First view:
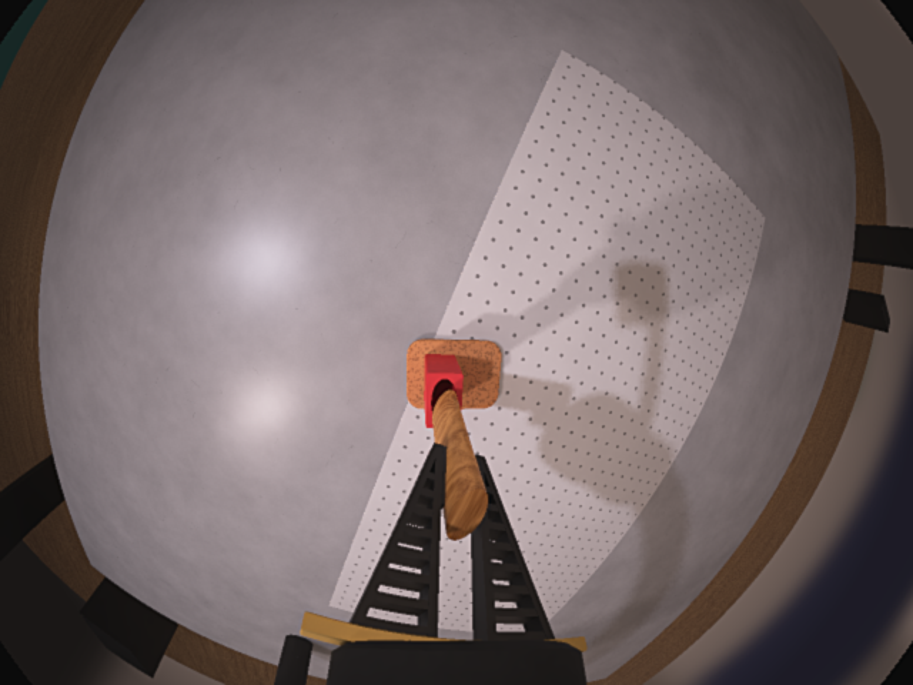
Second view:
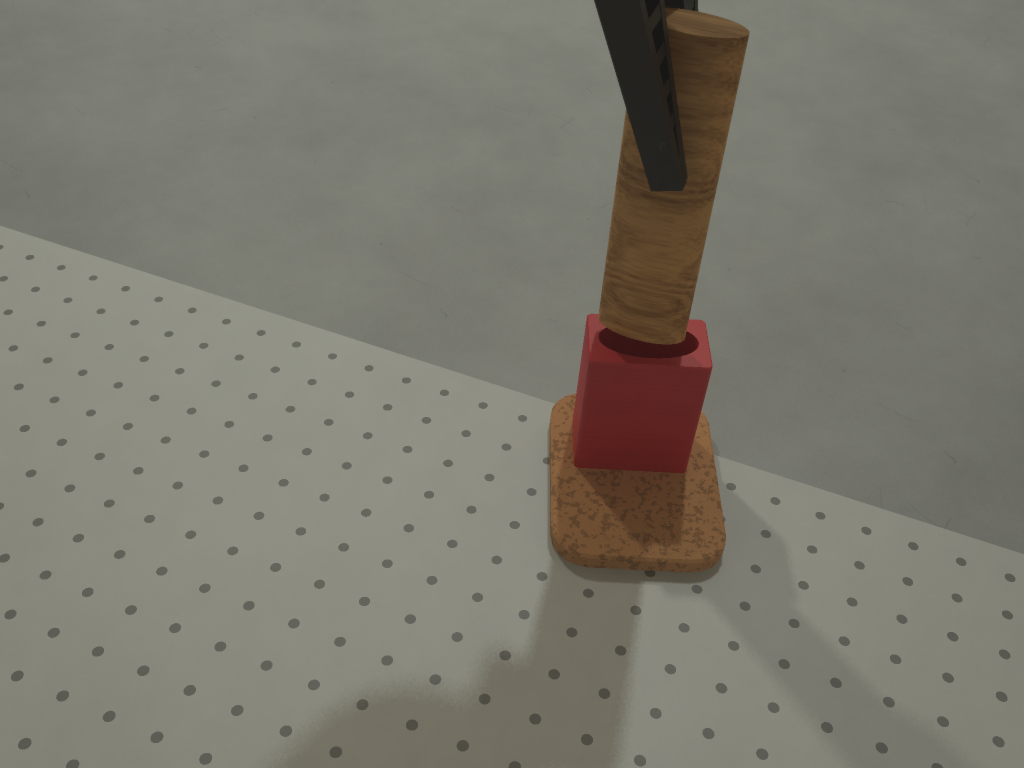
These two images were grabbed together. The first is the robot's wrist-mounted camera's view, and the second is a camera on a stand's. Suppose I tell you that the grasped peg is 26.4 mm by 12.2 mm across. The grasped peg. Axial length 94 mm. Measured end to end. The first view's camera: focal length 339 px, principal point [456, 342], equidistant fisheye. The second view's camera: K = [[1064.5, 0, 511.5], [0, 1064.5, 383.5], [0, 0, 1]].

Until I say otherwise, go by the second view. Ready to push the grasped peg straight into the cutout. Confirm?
Not yet. Twist the grasped peg 19° anticlockwise, as seen from its rear end. Move the grasped peg 2.9 mm to the right. Then push it straight in.
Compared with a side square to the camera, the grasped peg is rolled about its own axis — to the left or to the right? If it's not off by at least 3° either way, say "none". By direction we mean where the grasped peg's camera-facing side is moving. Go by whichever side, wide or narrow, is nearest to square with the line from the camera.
left
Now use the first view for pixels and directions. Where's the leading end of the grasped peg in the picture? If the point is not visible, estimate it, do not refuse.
[444, 409]
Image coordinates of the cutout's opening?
[444, 402]
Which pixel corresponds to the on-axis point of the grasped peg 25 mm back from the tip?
[448, 428]
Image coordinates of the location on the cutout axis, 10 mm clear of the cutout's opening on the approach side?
[445, 408]
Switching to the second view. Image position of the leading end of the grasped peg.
[641, 327]
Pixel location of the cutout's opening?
[648, 340]
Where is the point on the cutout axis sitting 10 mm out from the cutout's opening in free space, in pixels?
[653, 314]
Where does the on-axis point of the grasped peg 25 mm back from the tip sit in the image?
[652, 259]
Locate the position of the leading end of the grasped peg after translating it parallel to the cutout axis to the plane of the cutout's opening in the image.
[639, 339]
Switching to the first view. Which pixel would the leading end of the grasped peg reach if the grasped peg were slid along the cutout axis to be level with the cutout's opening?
[443, 406]
